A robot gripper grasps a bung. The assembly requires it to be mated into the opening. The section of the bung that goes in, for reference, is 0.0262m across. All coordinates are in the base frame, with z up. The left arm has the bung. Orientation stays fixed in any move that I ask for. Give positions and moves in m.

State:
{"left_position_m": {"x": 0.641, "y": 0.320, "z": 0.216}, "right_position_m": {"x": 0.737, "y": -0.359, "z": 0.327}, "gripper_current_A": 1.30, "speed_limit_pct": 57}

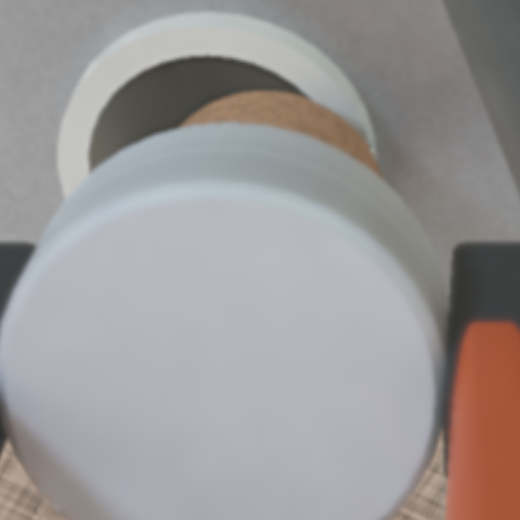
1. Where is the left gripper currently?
{"x": 0.641, "y": 0.320, "z": 0.216}
